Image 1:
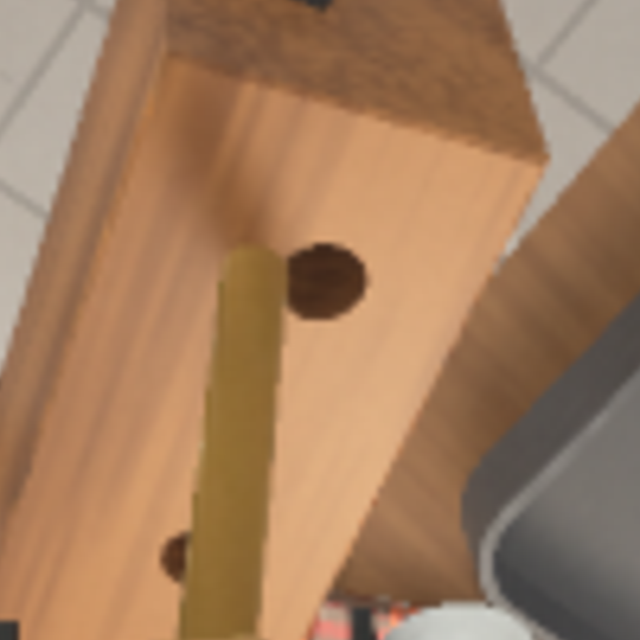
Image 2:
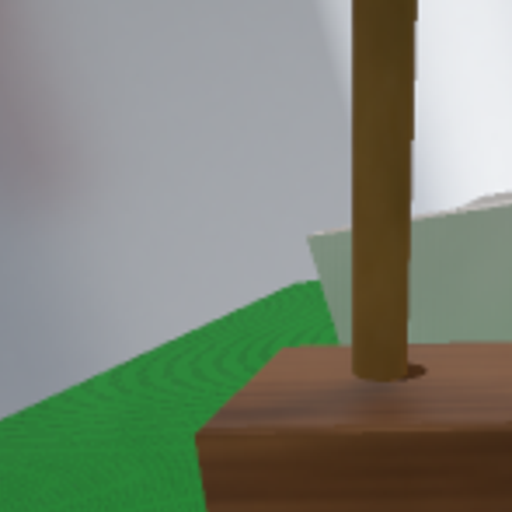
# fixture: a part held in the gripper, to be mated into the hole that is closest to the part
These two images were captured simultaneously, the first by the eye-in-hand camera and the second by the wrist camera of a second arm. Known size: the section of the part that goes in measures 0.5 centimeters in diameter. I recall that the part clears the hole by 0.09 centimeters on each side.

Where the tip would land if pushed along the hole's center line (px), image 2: (380, 387)
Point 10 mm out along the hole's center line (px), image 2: (383, 266)

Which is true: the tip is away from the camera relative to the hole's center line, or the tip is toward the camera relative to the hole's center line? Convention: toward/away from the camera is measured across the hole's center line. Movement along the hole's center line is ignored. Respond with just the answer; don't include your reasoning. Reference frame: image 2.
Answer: Toward
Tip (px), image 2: (379, 371)
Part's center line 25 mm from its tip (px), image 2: (384, 71)
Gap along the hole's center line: 1 mm
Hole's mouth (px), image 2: (392, 372)
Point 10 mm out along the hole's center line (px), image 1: (331, 362)

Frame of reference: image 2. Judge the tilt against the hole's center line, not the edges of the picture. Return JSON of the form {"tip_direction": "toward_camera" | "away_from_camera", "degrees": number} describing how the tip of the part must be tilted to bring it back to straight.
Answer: {"tip_direction": "toward_camera", "degrees": 5.2}

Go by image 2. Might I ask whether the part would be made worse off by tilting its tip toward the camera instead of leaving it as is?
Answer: No
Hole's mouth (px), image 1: (321, 283)

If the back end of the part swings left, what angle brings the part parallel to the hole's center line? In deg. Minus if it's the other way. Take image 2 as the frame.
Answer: 5.7

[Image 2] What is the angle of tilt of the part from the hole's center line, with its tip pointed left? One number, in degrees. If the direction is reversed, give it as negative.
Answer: 5.7

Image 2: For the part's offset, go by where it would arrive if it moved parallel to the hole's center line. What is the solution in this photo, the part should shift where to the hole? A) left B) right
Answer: B

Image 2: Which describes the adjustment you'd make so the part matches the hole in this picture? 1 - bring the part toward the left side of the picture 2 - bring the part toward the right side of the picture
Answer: 2
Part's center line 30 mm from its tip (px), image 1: (224, 574)
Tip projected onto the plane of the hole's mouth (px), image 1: (253, 261)
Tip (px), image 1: (254, 272)

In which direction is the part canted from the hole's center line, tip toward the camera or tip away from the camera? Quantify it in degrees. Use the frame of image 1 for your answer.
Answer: Toward, 4.2°

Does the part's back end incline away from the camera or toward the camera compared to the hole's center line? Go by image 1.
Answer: Away
